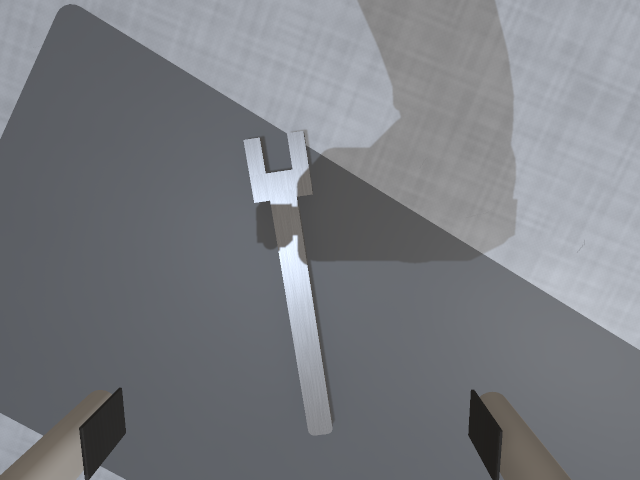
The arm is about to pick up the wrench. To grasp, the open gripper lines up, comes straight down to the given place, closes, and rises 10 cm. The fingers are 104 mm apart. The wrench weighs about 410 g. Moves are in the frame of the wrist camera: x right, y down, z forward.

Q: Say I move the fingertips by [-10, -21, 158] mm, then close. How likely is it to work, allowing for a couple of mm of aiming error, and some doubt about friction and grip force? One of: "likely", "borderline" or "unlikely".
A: unlikely

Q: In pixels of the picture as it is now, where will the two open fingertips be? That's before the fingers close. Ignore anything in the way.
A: [222, 283] and [369, 283]

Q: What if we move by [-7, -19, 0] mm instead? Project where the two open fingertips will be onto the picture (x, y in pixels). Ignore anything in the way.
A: [100, 348] and [444, 349]

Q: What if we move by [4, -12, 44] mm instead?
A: [186, 336] and [436, 336]

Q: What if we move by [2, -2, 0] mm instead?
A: [132, 402] and [477, 404]

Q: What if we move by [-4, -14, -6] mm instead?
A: [100, 372] and [463, 373]

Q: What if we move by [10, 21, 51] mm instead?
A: [206, 407] and [447, 408]

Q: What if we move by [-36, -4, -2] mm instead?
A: [0, 399] and [349, 401]

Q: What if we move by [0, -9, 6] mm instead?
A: [133, 375] and [462, 376]
